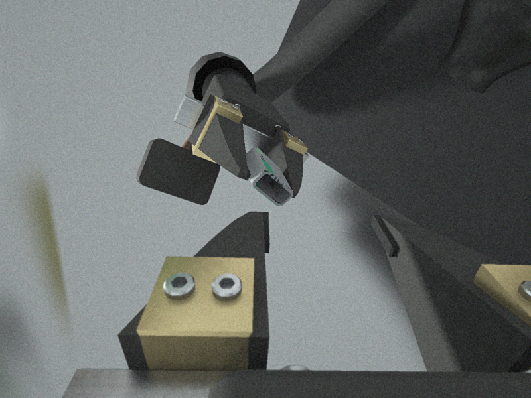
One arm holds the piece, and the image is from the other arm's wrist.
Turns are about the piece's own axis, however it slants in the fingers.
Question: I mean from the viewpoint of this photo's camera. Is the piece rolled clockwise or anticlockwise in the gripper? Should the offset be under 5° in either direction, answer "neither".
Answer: Clockwise
